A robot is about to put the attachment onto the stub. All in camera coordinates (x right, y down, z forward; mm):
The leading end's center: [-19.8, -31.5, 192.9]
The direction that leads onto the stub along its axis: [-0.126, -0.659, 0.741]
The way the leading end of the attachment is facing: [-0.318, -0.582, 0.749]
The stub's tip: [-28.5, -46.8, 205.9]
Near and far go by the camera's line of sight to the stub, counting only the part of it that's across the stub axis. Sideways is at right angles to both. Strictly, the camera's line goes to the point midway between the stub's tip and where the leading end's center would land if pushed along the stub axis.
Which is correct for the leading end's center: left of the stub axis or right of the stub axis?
Right
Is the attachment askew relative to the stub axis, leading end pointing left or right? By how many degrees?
Left, 11°
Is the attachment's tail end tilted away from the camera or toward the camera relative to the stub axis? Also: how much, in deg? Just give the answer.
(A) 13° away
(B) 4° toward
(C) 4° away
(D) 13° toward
B
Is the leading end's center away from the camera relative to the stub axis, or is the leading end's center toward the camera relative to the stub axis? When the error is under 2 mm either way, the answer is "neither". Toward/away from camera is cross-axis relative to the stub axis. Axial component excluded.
Away
